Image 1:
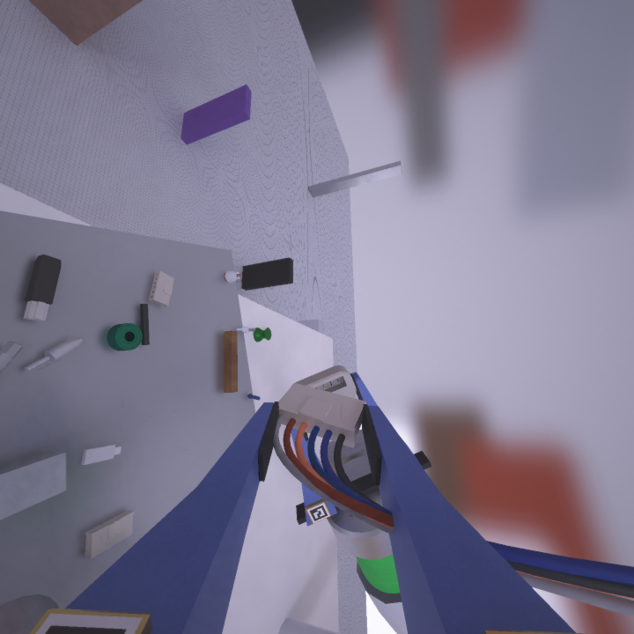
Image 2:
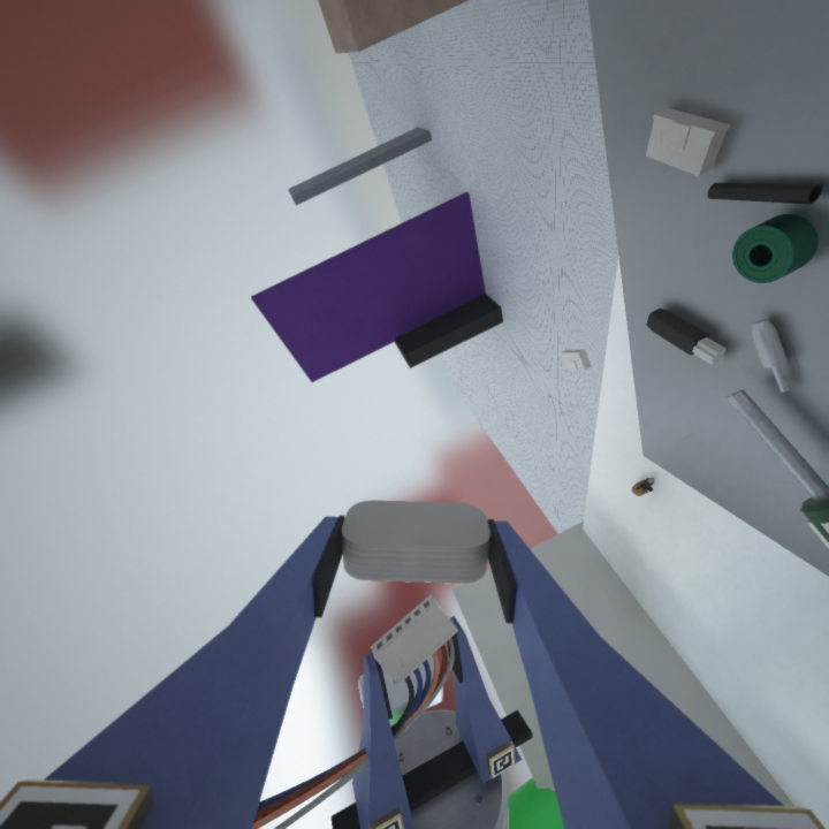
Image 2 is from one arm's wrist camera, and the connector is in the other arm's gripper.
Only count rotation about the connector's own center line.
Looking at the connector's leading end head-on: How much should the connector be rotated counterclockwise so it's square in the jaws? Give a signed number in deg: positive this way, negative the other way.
2

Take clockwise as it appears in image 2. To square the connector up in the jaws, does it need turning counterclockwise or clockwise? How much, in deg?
counterclockwise, 2°

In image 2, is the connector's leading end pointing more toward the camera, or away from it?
toward
